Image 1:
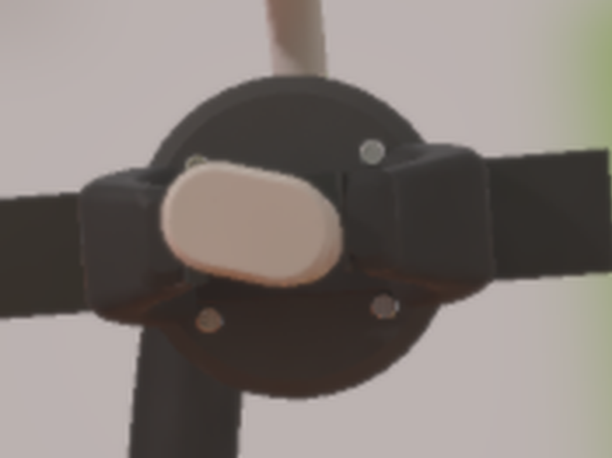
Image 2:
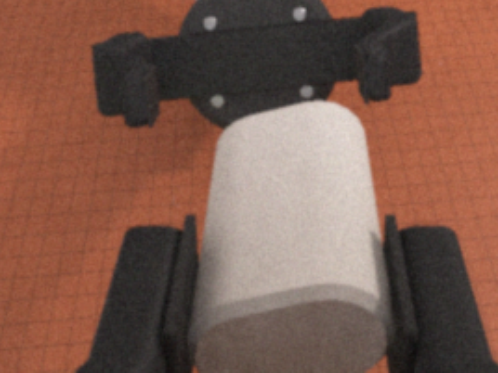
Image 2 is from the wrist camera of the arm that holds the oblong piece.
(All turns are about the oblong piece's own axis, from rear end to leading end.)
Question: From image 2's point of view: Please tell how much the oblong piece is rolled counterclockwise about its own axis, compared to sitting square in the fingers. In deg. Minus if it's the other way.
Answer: +16
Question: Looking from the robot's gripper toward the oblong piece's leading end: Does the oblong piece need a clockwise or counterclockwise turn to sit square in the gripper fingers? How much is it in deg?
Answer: 16° clockwise
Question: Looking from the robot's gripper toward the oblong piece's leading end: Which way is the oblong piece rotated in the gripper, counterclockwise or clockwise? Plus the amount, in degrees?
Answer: 16° counterclockwise
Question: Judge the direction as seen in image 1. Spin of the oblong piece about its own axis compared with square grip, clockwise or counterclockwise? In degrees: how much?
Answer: 16° clockwise
